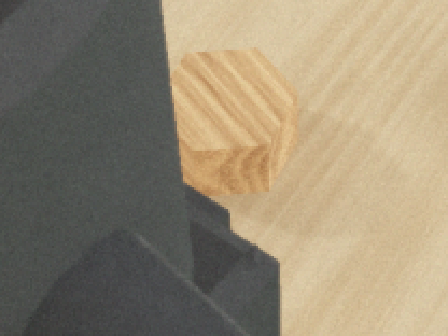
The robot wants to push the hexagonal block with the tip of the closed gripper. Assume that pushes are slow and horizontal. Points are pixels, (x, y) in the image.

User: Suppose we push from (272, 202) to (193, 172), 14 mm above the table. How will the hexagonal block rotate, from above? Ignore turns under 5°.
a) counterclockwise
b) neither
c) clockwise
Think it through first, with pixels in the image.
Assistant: In the image, it goes mostly left.
The center of mass is at (227, 121).
The push's line passes below the center of mass.
Pushing left, below the center of mass, turns it clockwise.
Answer: c
